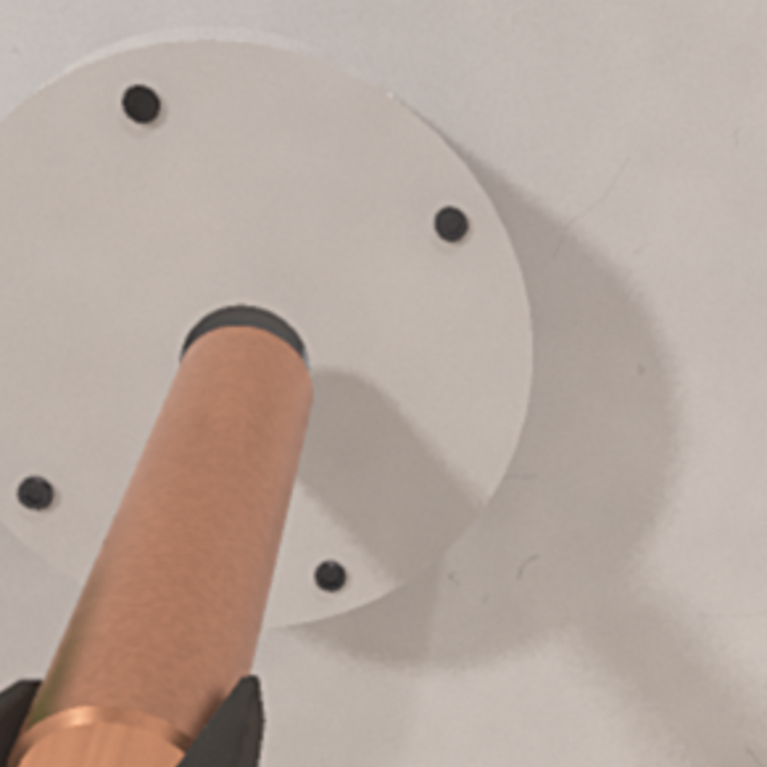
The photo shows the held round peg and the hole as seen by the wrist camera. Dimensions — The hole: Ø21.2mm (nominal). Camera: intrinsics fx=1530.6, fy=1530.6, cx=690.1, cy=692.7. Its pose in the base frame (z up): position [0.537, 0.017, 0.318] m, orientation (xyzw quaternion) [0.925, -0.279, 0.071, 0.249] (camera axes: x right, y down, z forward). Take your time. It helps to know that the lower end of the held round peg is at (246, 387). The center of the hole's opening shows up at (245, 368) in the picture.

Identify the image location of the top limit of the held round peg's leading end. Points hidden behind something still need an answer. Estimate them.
(238, 330)
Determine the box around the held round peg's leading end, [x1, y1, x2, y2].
[186, 330, 306, 440]
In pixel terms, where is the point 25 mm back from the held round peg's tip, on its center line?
(225, 453)
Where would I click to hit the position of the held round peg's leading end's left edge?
(186, 387)
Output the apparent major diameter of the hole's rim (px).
132
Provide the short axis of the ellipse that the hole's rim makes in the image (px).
122
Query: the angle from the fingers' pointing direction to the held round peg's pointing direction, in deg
11
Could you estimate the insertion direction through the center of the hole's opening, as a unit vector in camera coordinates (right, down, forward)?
[-0.27, -0.42, 0.87]
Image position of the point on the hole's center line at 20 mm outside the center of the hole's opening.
(248, 398)
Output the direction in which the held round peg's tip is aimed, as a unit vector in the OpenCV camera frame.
[-0.11, -0.55, 0.83]
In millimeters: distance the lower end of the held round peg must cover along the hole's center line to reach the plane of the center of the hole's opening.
Hard to tell from nearly end-on: probably 0 to 25 mm. A side view would settle it.
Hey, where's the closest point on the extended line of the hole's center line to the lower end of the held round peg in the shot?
(247, 392)
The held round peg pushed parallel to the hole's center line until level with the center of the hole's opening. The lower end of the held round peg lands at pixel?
(245, 363)
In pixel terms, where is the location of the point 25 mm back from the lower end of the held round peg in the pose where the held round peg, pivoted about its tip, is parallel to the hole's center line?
(250, 430)
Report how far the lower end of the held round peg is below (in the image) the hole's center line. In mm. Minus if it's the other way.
-1
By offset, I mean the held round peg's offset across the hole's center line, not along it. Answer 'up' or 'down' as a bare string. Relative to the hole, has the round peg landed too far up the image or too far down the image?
up
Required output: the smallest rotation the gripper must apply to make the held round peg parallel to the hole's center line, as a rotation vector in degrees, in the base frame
[-2, 12, 0]
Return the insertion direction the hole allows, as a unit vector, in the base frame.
[0.00, 0.00, -1.00]
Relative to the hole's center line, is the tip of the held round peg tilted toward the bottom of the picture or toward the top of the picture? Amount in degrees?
8° up
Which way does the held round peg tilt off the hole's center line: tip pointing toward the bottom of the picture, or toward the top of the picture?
Up
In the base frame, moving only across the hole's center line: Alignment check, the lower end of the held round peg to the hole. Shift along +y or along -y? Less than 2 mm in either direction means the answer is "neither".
neither
